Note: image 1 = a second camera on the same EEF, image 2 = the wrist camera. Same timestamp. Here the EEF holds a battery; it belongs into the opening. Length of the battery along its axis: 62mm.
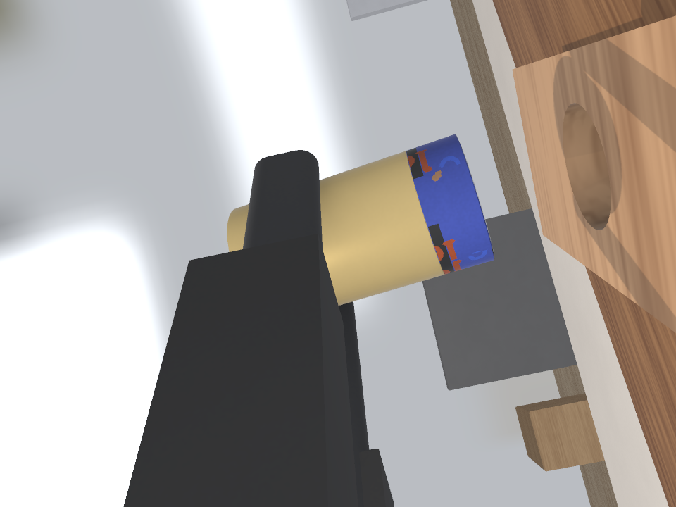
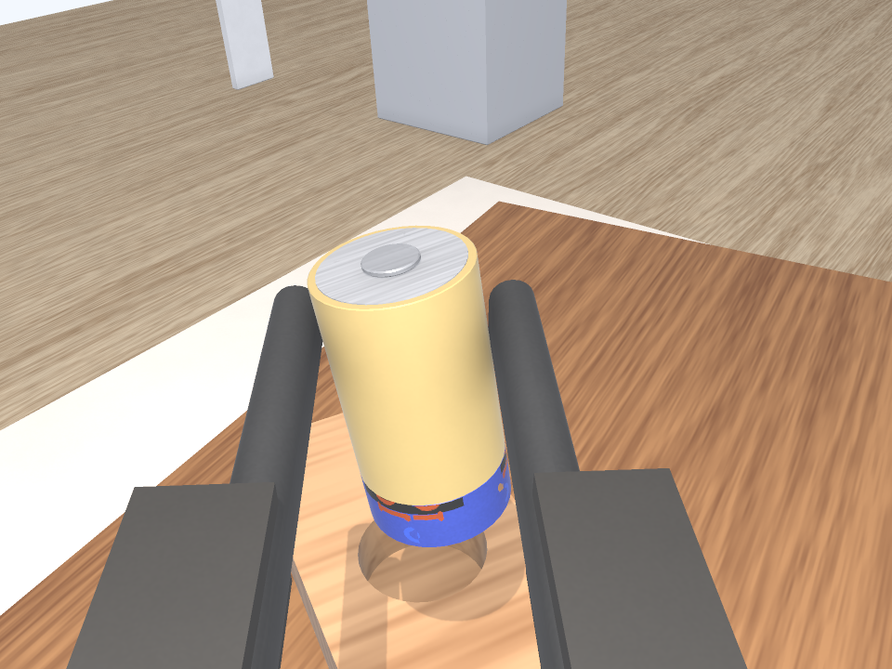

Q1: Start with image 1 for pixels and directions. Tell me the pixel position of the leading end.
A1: (475, 196)
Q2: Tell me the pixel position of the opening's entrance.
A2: (584, 167)
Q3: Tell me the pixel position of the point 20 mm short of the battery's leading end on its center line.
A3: (399, 221)
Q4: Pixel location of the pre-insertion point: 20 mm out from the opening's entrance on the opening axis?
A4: (509, 185)
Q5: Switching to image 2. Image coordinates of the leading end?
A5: (440, 493)
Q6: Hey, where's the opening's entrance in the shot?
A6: (422, 548)
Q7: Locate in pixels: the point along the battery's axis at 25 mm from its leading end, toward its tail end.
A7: (422, 409)
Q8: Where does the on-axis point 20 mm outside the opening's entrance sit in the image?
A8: (417, 494)
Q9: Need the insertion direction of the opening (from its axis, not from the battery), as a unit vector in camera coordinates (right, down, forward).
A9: [0.04, 0.83, 0.56]
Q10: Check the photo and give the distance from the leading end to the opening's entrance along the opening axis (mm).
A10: 30.9 mm
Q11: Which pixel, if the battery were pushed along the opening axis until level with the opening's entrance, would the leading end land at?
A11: (446, 580)
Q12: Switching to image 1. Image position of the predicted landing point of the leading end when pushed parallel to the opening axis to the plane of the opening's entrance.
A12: (600, 167)
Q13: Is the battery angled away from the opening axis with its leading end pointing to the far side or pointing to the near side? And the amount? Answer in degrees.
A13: near side, 5°
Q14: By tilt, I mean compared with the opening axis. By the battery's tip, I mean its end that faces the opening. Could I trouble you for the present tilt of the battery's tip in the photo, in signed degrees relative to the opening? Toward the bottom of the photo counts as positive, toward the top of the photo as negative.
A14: -4°
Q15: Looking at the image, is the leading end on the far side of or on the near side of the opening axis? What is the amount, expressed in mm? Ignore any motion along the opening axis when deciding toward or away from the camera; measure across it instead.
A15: near side, 12.4 mm
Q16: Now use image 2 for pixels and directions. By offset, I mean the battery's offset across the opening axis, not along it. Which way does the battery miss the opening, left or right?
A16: right
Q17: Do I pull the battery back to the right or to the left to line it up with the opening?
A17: left
